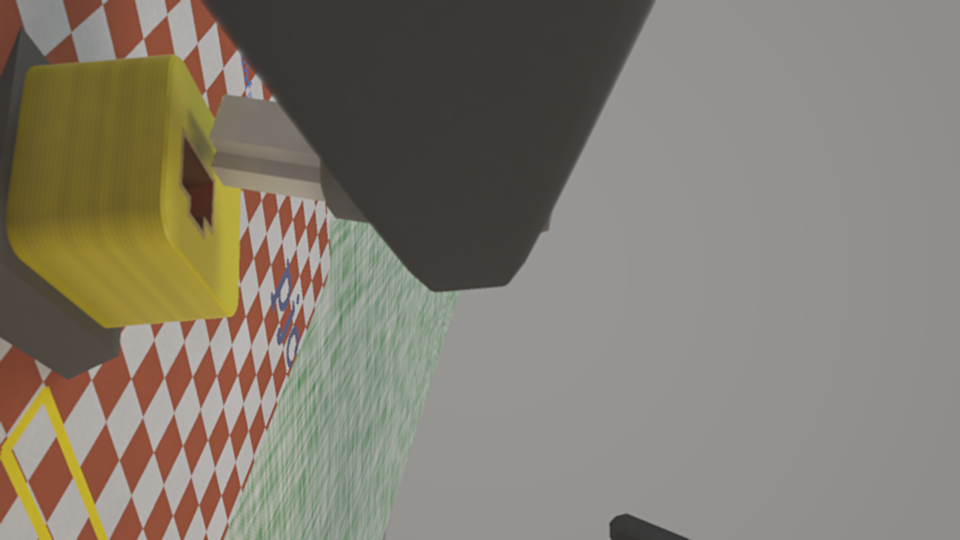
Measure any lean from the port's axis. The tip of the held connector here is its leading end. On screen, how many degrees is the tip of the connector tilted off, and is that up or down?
13°, up

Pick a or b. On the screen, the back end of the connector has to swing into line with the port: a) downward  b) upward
b

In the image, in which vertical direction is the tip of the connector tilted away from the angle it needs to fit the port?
Up

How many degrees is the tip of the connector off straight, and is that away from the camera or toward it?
8°, away from the camera

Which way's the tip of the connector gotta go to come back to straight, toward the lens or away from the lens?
Toward

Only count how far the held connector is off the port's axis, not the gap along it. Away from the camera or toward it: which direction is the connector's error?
Away from the camera.

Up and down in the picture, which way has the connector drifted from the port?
Up

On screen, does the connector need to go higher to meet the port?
No
